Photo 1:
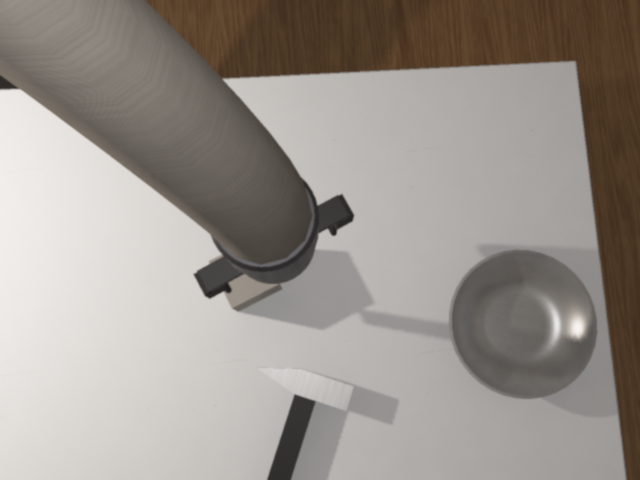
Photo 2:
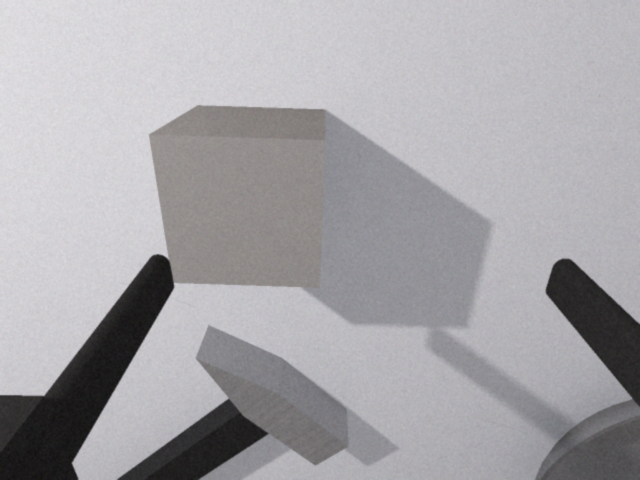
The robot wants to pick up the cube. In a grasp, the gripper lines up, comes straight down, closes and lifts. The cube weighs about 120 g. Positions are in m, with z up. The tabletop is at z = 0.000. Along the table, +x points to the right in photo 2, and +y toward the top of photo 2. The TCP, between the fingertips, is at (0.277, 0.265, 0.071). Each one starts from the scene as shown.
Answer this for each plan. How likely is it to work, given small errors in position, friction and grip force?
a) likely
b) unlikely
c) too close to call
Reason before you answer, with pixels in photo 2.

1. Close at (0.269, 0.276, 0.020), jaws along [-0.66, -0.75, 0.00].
Open fingertips: (246, 266) and (433, 66)
Their height above the table: 0.020 m
Way in: clear.
The fingers overlap it by 0.031 m from their tips.
They meet a corner or a slope.
That's too steep for friction to hold.
Answer: b

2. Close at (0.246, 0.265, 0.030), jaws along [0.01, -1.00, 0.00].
Open fingertips: (254, 59) and (276, 326)
Their height above the table: 0.030 m
Way in: clear.
The fingers overlap it by 0.021 m from their tips.
Width at the pads: 0.051 m
Once gripped, the pads press on it head-on.
Weight: about 120 g
Center of mass: (254, 189), 0.005 m horizontally from the middle of where it's gripped
The pads can hold that.
Answer: a

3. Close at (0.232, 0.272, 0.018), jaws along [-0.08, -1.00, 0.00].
Open fingertips: (235, 295) and (230, 34)
Their height above the table: 0.018 m
Way in: clear.
The fingers overlap it by 0.033 m from their tips.
Width at the pads: 0.050 m
Once gripped, the pads press on it head-on.
Weight: about 120 g
Center of mass: (254, 189), 0.009 m horizontally from the middle of where it's gripped
The pads can hold that.
Answer: a

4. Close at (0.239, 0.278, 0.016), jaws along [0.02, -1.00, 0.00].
Open fingertips: (235, 13) and (262, 281)
Their height above the table: 0.016 m
Way in: clear.
The fingers overlap it by 0.036 m from their tips.
Width at the pads: 0.051 m
Once gripped, the pads press on it head-on.
Weight: about 120 g
Center of mass: (254, 189), 0.003 m horizontally from the middle of where it's gripped
The pads can hold that.
Answer: a

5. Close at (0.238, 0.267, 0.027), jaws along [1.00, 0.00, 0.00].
Open fingertips: (108, 204) and (387, 207)
Their height above the table: 0.027 m
Way in: clear.
The fingers overlap it by 0.024 m from their tips.
Width at the pads: 0.050 m
Once gripped, the pads press on it head-on.
Weight: about 120 g
Center of mass: (254, 189), 0.006 m horizontally from the middle of where it's gripped
The pads can hold that.
Answer: a
